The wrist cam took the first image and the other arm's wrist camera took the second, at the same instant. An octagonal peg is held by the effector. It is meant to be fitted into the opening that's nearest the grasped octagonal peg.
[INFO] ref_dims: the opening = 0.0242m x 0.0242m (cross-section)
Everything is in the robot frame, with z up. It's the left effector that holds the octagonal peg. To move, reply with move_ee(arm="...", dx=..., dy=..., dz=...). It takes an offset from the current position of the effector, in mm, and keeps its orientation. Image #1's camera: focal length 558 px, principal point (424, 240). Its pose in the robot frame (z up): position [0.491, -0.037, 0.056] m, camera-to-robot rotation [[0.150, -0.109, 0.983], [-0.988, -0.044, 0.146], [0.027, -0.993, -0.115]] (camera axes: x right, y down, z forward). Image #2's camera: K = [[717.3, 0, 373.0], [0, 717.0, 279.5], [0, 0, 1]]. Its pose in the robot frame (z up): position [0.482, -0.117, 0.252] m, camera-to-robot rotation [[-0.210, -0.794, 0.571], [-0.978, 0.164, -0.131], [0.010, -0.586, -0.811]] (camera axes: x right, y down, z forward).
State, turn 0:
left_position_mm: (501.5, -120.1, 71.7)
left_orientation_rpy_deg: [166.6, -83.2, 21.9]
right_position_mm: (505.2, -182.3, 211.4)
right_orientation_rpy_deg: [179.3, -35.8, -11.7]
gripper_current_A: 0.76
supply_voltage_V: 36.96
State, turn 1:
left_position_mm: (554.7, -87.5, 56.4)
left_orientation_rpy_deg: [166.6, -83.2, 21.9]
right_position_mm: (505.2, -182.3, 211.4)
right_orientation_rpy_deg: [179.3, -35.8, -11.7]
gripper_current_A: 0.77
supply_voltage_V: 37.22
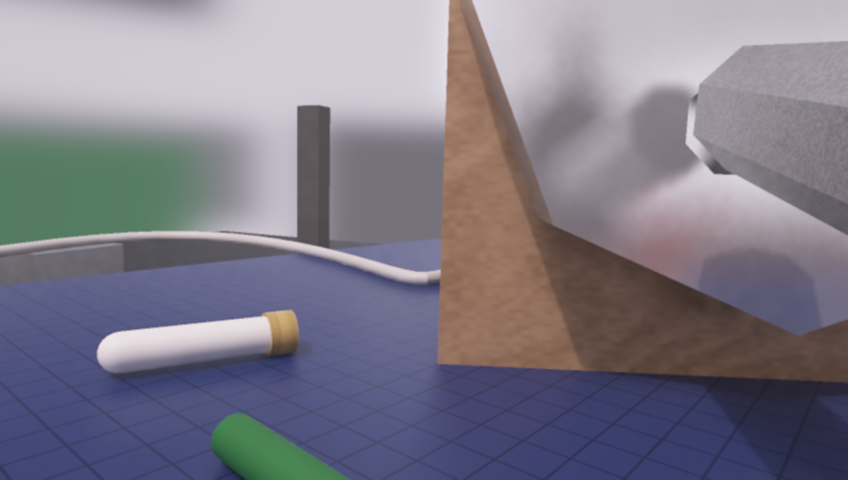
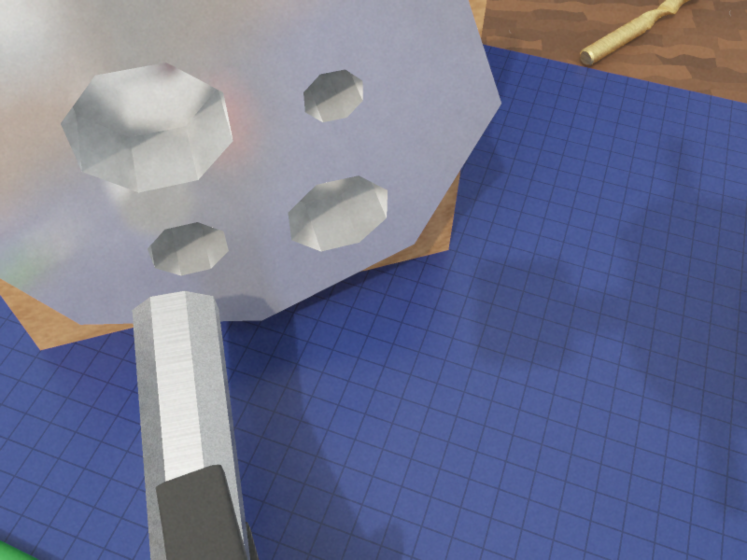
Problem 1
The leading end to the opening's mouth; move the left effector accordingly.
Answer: move_ee(arm="left", dx=22.7, dy=-5.0, dz=-0.5)
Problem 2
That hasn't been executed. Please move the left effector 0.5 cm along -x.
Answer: move_ee(arm="left", dx=-5.0, dy=0.0, dz=0.0)
